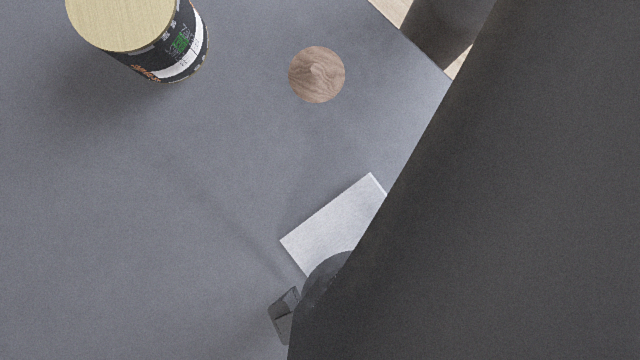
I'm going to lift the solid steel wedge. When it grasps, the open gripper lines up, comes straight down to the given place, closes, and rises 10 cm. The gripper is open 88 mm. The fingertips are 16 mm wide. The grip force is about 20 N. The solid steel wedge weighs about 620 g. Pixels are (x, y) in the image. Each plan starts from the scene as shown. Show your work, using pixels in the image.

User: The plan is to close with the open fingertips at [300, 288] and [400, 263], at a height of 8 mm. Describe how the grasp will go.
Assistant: Way in: clear.
The fingers overlap it by 3 mm from their tips.
They meet a corner or a slope.
That's too steep for friction to hold.
Answer: It slips out as the fingers close.

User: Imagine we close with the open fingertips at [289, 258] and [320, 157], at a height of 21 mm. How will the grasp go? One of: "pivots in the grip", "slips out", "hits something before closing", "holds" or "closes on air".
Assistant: Way in: clear.
Between the pads: nothing. They close 10 mm short of it.
Answer: closes on air

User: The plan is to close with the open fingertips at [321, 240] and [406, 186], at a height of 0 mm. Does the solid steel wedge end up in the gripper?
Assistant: Way in: a finger hits the solid steel wedge at [316, 233].
Answer: No.
